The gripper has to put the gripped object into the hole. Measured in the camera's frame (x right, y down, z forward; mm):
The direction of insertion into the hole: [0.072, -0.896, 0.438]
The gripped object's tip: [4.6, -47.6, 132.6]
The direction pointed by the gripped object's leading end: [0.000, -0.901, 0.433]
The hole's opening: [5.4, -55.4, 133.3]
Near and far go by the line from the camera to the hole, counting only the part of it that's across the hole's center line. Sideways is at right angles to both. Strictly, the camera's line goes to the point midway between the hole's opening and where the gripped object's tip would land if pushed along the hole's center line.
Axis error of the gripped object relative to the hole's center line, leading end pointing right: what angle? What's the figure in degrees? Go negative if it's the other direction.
-4

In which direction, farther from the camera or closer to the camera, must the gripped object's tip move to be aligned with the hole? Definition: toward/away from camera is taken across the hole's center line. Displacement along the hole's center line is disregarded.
closer

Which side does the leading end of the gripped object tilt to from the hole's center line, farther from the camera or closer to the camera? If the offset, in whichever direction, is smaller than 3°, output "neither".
neither
